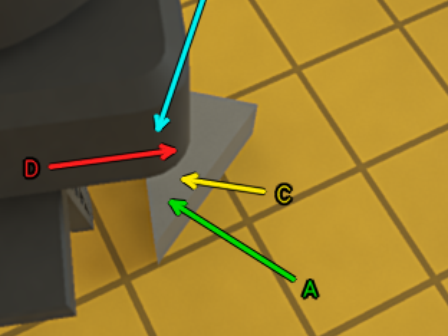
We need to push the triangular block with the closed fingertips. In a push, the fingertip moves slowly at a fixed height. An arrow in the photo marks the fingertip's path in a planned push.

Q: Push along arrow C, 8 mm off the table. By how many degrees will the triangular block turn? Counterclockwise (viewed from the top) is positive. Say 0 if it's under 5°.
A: -17
